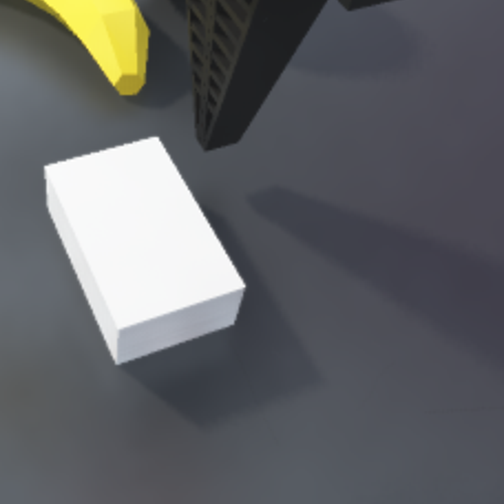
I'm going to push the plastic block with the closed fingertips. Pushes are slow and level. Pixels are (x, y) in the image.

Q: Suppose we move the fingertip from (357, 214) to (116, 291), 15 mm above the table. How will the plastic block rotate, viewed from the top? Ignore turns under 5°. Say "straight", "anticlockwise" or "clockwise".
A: clockwise
